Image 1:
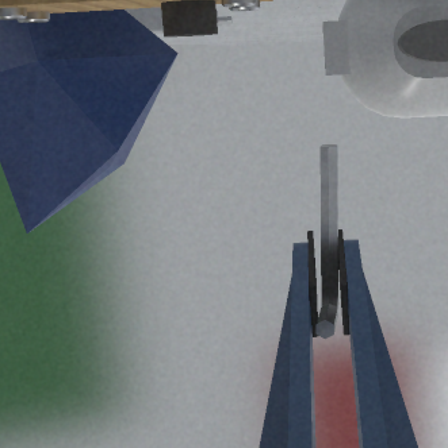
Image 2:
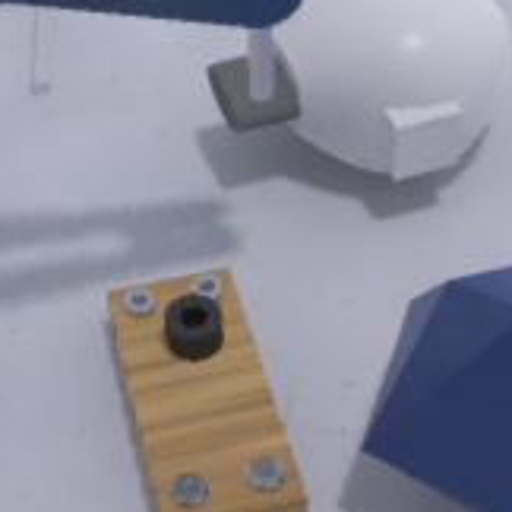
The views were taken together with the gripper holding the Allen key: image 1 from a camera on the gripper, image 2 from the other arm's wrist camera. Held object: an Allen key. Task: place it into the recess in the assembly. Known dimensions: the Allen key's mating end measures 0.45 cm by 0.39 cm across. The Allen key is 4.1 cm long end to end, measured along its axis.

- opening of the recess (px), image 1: (191, 35)
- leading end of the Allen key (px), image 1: (329, 145)
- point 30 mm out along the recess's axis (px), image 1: (203, 186)
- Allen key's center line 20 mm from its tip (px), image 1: (329, 231)
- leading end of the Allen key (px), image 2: (261, 94)
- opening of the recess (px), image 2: (192, 315)
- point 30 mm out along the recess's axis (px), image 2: (182, 193)
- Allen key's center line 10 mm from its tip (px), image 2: (260, 52)
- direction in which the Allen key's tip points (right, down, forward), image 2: [0.09, 0.70, 0.71]
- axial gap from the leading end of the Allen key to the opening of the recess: 25.3 mm
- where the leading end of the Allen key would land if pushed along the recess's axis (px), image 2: (264, 196)
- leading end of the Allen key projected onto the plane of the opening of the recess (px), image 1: (322, 31)

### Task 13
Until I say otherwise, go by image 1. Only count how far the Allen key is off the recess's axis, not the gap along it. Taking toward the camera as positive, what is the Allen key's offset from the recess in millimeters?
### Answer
-18.4 mm

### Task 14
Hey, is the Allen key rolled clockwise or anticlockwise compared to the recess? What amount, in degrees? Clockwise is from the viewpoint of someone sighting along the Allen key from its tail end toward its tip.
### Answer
Unclear from this view: probably between 5° clockwise and 25° anticlockwise. A closer look or another angle would help.

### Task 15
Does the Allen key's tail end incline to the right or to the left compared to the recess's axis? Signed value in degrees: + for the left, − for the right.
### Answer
3

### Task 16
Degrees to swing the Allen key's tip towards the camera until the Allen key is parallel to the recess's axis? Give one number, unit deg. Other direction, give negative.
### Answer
0

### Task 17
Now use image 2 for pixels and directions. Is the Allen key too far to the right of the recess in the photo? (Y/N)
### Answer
Y

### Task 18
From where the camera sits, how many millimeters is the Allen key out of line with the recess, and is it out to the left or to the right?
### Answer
14.5 mm, to the right

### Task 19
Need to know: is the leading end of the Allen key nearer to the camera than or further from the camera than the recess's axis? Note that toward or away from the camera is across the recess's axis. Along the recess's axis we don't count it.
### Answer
further

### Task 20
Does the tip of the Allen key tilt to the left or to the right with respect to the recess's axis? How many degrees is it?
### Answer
0°

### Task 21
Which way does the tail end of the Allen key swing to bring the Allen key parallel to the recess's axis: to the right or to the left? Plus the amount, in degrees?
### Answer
0°

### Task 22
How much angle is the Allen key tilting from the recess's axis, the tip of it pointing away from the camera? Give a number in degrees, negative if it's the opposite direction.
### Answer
3

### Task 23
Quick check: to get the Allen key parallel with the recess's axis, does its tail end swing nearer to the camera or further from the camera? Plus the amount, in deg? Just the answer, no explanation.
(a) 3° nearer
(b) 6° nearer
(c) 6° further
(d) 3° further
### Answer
d
